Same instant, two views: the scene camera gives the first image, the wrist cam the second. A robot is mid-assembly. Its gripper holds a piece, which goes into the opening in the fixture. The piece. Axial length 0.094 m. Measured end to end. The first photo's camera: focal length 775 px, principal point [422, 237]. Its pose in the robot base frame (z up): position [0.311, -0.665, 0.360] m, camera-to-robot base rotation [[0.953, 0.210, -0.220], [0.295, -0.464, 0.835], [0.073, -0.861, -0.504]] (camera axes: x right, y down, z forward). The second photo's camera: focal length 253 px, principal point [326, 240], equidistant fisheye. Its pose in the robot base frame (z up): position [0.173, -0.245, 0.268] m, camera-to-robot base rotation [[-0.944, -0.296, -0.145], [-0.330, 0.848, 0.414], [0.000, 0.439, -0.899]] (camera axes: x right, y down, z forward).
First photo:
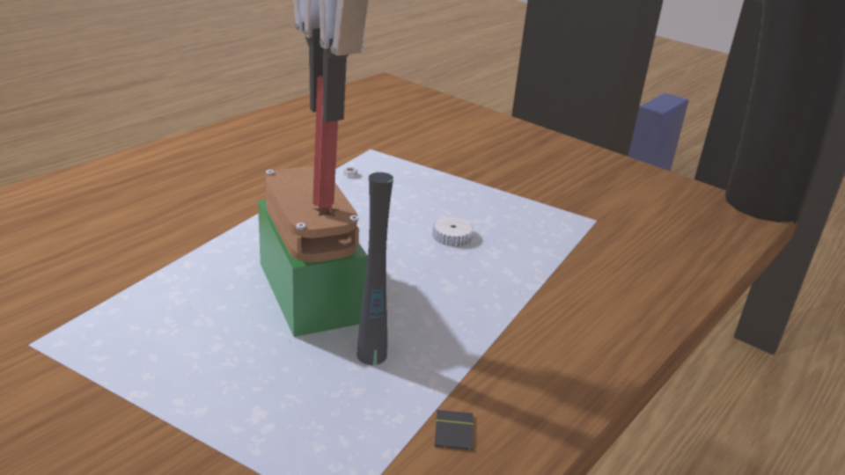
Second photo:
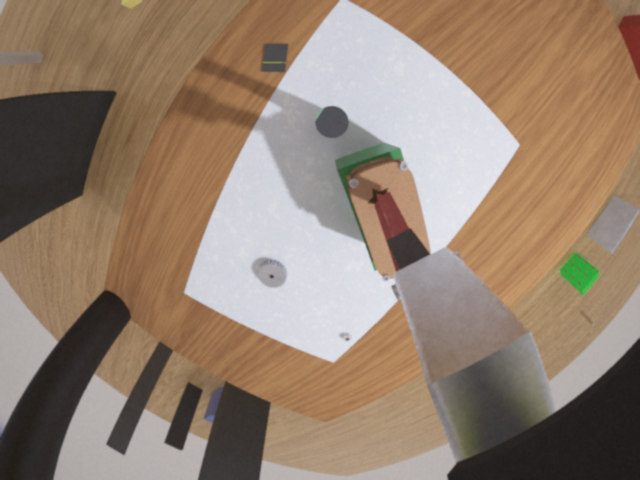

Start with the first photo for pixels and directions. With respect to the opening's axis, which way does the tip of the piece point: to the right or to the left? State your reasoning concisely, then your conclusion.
Tip at [323, 206]
50 mm back along its center line: [326, 139]
If it were straight, that would be at [324, 142]
The difference has a component of 2.3 px to the right
At about 1.46 px/mm, that's 2.3 / 1.46 = 1.6 mm
Its back end leans asin(1.6 / 50) = 2° that way, so its tip points to the left
Answer: left
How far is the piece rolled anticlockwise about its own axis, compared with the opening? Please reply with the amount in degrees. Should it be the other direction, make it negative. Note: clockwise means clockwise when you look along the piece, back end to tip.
9
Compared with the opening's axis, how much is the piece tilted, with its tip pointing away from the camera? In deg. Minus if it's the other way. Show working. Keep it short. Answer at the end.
If it were straight, the piece would be seen about 62° from end-on
It's seen about 67° from end-on
Its back end leans 67 - 62 = 5° further from the camera, so its tip points nearer to the camera
Answer: -5
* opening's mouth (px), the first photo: [326, 211]
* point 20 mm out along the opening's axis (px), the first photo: [327, 186]
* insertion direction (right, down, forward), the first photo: [-0.07, 0.86, 0.50]
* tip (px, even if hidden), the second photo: [383, 200]
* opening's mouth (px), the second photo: [379, 198]
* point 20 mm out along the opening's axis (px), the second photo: [385, 207]
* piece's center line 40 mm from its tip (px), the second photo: [395, 226]
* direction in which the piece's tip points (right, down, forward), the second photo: [0.02, -0.53, 0.85]
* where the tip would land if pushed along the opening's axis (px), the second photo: [382, 198]
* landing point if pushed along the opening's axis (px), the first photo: [323, 210]
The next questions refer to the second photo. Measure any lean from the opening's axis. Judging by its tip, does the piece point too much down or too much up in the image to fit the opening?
up
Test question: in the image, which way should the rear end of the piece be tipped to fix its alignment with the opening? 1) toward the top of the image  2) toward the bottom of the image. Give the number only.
1
